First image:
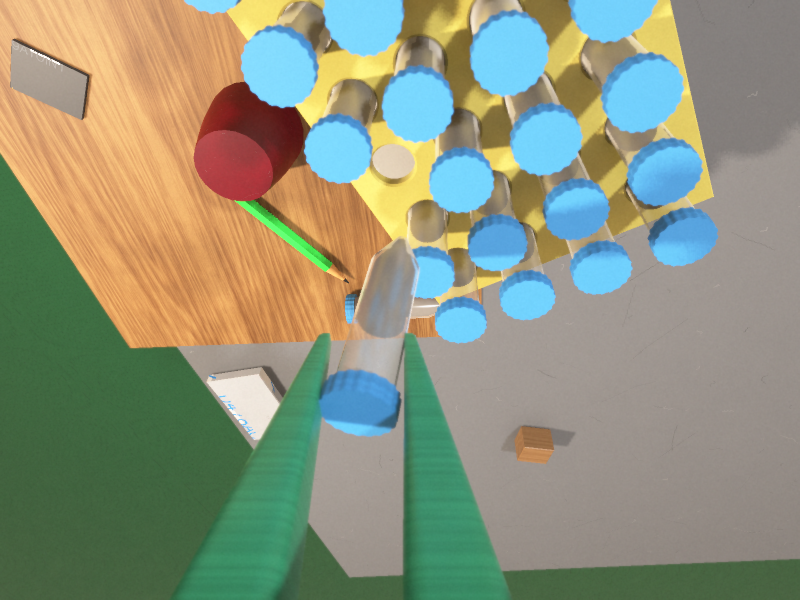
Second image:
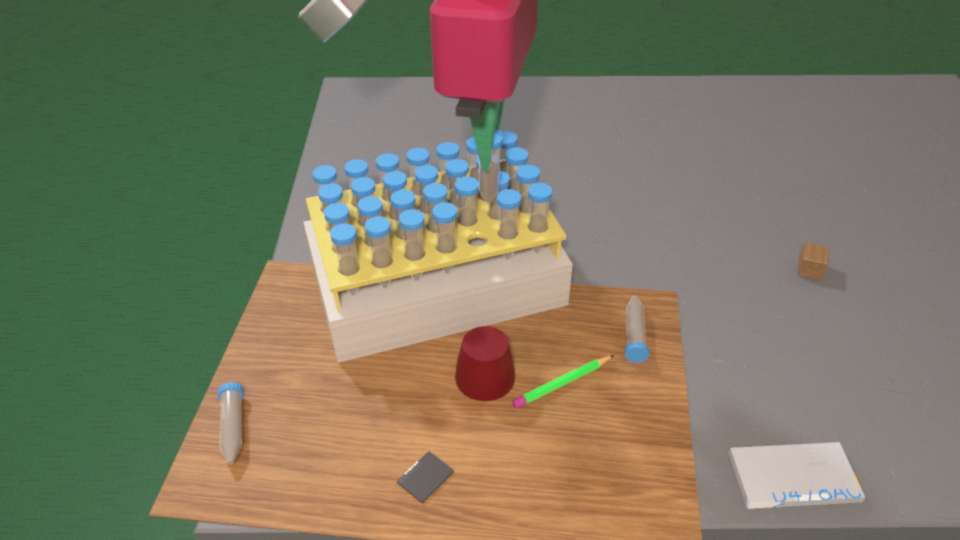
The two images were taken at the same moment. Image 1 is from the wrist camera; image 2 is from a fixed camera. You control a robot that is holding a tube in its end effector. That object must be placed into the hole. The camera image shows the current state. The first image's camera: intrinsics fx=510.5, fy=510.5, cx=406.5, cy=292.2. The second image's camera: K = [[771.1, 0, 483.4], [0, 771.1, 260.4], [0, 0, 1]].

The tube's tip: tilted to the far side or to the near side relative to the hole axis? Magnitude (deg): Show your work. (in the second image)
Tip at [488, 201]
20 mm back along its center line: [488, 182]
If it were straight, that would be at [488, 180]
The difference has a component of 1.9 px to the near side
At about 0.83 px/mm, that's 1.9 / 0.83 = 2.3 mm
Its rear end leans asin(2.3 / 20) = 7° that way, so its tip points to the far side
So: far side, 7 degrees

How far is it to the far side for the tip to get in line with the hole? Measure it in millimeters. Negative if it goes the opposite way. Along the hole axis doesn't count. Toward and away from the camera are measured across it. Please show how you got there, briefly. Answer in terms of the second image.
The second image: tip at [488, 201], hole at [477, 239]
The first image: tip at [401, 240], hole at [393, 165]
Let g be the gap along the axis, d the offset away from the second image's camera, and s the offset to the right in the second image
s ≈ 8.3 mm
In the second image it looks 27.9 mm out along the axis: 0.75 g + 0.66 d - 0.01 s = 27.9
In the first image it looks 5.6 mm across the axis (right is positive): 0.94 d + 0.33 s = 5.6
Solving: g = 34.6 mm, d = 3.0 mm
So: -3.0
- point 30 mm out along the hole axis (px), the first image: [387, 212]
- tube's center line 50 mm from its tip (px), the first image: [369, 367]
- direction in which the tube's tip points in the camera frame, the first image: [0.15, -0.68, 0.71]
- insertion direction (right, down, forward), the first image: [0.04, -0.66, 0.75]
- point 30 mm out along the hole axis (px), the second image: [477, 209]
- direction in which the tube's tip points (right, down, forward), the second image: [-0.01, 0.65, 0.76]
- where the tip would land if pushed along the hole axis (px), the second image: [488, 236]
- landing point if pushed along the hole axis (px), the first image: [406, 184]
